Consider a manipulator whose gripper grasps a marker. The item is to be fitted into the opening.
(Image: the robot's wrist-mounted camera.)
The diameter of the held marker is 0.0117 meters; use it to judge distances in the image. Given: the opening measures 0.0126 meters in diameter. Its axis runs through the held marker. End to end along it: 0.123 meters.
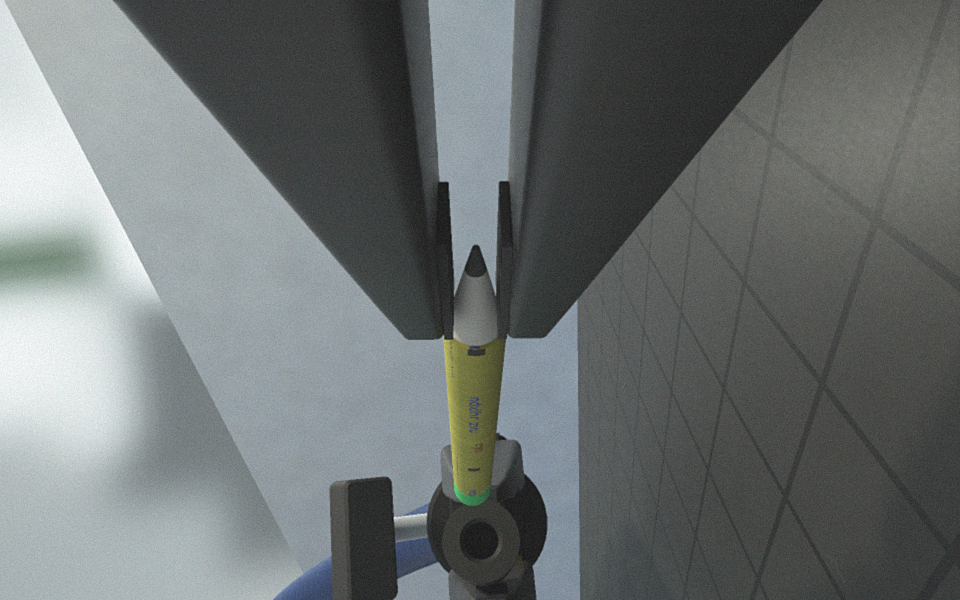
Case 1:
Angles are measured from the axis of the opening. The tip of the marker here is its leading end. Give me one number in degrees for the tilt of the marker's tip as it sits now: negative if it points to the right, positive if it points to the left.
+2°
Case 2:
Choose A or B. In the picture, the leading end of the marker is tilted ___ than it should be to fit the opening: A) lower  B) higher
A
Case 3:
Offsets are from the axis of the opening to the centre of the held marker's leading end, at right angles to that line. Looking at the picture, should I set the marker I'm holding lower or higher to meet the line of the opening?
lower
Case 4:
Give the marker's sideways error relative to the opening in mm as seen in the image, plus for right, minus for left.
-2.1 mm
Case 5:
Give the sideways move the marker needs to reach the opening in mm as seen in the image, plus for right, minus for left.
+2.1 mm
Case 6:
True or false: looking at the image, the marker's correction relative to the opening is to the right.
True
